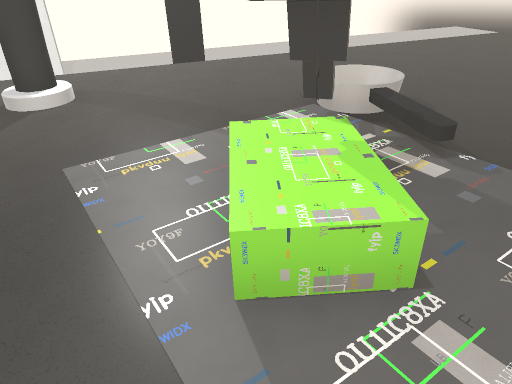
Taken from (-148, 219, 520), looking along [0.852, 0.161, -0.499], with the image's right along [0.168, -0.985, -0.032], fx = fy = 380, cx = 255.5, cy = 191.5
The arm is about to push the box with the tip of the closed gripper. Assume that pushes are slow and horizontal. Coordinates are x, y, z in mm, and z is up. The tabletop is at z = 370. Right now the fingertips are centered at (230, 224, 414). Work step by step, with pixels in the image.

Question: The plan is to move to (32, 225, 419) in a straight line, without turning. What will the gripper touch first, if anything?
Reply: Path of the gripper's tip: (318, 94) to (308, 187)
Height above the table: 44 mm to 49 mm
After 58 mm, a finger hits the box at (332, 116).
Answer: The box
